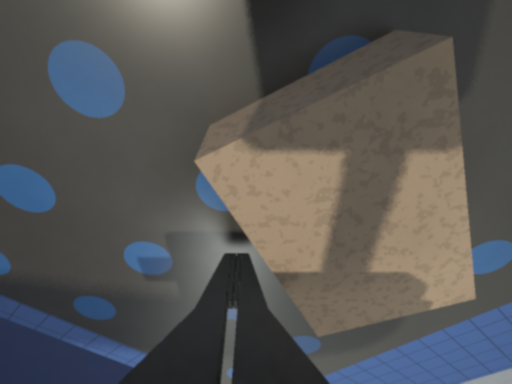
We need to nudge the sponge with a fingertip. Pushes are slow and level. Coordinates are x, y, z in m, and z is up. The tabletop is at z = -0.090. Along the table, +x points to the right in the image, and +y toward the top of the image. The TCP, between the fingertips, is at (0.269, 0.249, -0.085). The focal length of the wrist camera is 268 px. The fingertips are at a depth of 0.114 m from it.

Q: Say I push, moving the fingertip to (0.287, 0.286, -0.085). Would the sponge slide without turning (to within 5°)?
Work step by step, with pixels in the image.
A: The push goes from (237, 256) to (283, 183).
In the image, it goes mostly up.
The center of mass is at (348, 215). Projected to the push's height, it's at (342, 202).
The push's line passes left of the center of mass.
Pushing up, left of the center of mass, turns it clockwise.
Answer: No.
